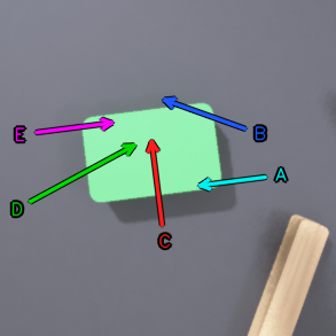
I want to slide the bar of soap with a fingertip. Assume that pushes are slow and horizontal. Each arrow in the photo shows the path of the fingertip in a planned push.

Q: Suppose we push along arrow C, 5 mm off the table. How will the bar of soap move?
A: It slides along with almost no turn.
